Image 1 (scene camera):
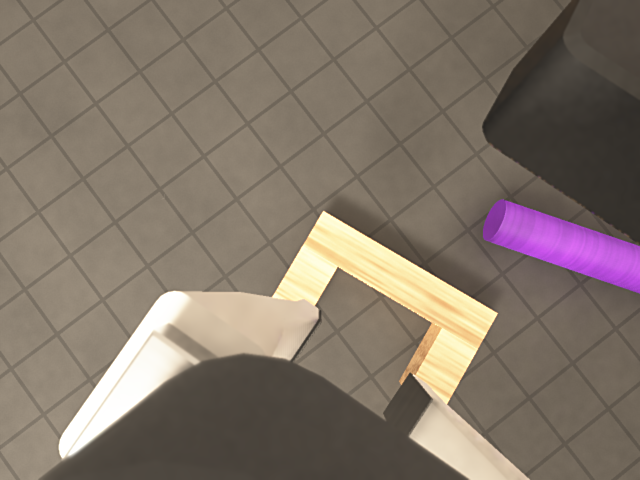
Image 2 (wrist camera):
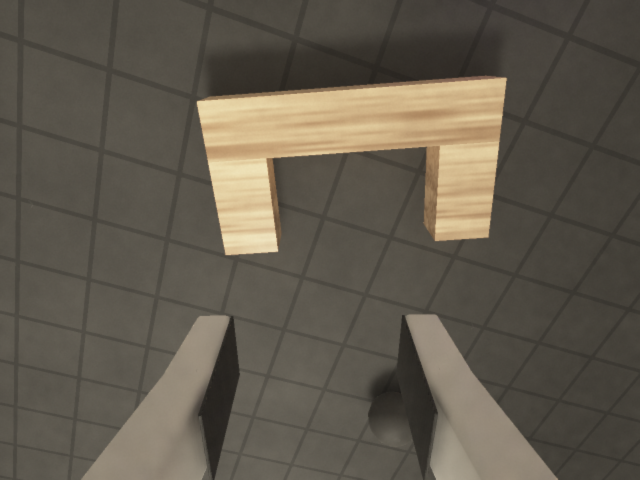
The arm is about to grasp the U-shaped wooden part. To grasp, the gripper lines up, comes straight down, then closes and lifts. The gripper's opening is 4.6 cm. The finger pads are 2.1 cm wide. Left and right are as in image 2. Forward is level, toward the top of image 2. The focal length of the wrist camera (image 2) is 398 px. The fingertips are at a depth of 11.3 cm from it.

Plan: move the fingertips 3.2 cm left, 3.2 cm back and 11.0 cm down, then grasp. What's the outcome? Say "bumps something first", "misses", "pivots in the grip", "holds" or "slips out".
misses

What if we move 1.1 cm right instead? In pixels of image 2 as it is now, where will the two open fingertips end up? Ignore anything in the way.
(274, 346) and (436, 344)

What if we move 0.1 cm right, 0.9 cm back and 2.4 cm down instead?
(253, 320) and (385, 319)
